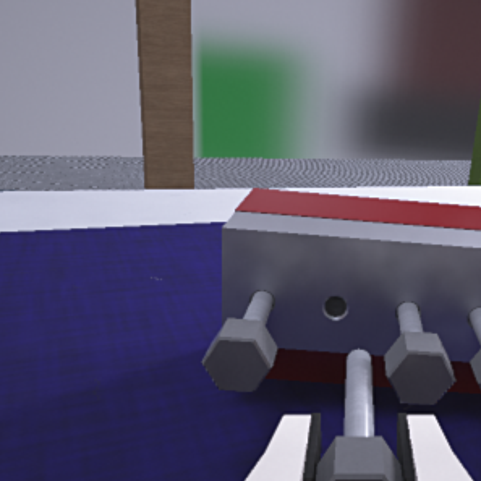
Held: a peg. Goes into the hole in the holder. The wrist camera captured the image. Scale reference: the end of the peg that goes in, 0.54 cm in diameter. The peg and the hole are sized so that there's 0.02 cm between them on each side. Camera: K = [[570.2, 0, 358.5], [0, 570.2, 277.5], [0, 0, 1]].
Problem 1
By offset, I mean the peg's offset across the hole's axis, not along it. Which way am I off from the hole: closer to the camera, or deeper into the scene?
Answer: Deeper into the scene.

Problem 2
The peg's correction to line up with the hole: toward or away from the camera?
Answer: Toward

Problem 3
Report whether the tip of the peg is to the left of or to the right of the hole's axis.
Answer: Right

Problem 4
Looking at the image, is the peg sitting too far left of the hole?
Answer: No
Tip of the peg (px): [358, 360]
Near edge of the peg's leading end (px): [359, 349]
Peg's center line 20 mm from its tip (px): [358, 410]
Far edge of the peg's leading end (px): [358, 370]
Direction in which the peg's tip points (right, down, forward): [0.00, -0.35, 0.94]
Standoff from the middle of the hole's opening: 24 mm
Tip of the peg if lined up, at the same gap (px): [331, 350]
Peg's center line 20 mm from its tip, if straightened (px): [358, 410]
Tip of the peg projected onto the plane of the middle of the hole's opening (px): [358, 316]
